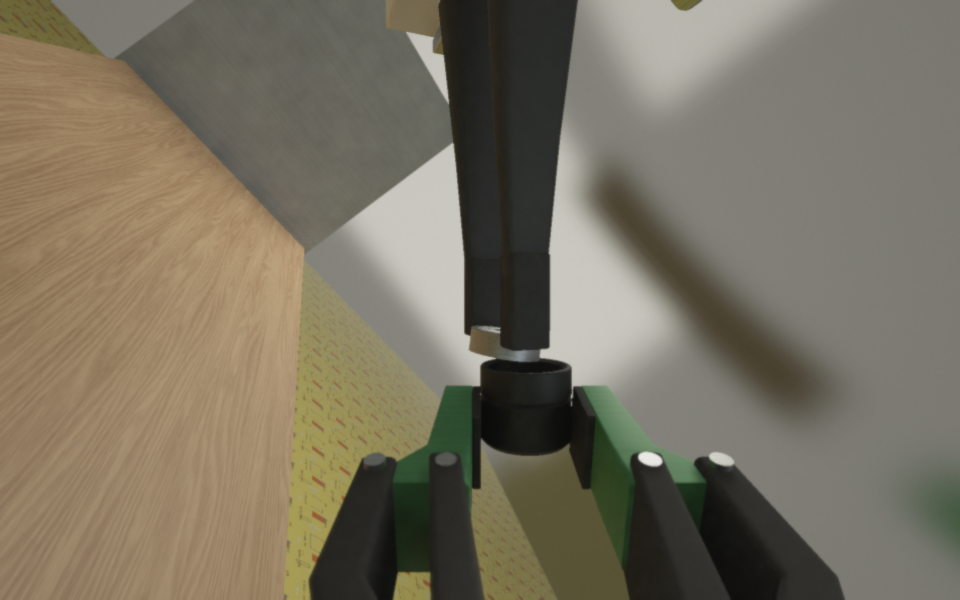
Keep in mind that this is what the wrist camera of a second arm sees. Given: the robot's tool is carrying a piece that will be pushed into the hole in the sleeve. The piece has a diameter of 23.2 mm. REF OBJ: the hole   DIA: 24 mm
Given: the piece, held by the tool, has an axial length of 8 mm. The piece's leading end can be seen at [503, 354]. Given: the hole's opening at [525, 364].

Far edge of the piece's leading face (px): [504, 349]
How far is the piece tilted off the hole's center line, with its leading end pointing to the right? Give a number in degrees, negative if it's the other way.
-7.7
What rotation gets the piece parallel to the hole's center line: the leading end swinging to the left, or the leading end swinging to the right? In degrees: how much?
7.7° right
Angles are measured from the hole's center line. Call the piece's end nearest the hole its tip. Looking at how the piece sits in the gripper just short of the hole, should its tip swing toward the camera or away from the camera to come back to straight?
Its tip should swing 1.8° away from the camera.
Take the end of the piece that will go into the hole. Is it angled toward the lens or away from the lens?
Toward the lens
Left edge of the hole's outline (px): [487, 363]
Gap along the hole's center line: 2 mm
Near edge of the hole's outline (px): [526, 372]
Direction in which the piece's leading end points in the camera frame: [-0.14, 0.99, 0.02]
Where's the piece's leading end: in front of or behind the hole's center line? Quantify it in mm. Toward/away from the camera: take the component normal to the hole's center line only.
5 mm behind
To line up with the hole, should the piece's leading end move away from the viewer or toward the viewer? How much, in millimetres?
5 mm toward
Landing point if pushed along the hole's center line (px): [503, 361]
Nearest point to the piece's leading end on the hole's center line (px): [525, 357]
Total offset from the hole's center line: 8 mm
